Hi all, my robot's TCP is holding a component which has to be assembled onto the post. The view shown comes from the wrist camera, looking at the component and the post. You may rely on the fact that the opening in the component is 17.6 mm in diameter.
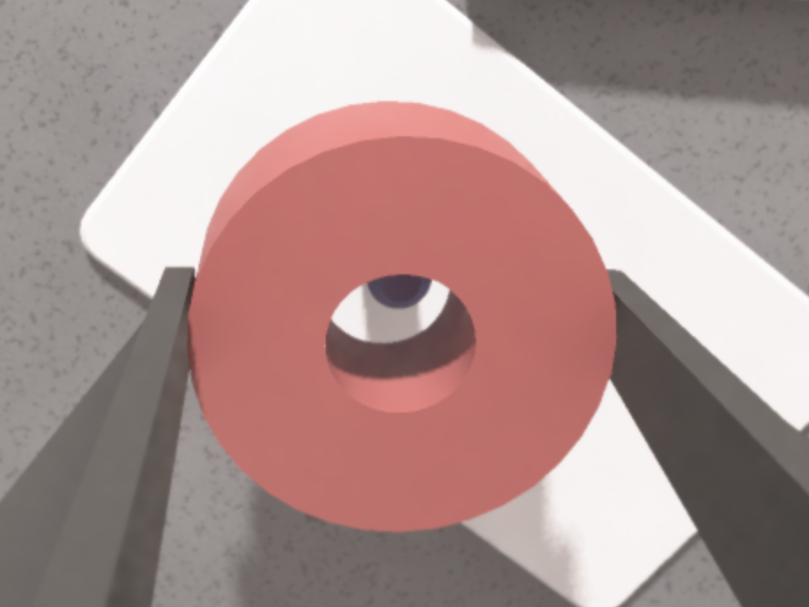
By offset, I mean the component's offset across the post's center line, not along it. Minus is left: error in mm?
-2.1 mm
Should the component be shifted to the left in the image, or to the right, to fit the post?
It should be shifted to the right.
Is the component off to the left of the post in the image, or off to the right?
It's off to the left.
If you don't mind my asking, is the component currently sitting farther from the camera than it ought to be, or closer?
closer
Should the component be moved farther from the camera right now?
Yes
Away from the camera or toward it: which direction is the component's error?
Toward the camera.
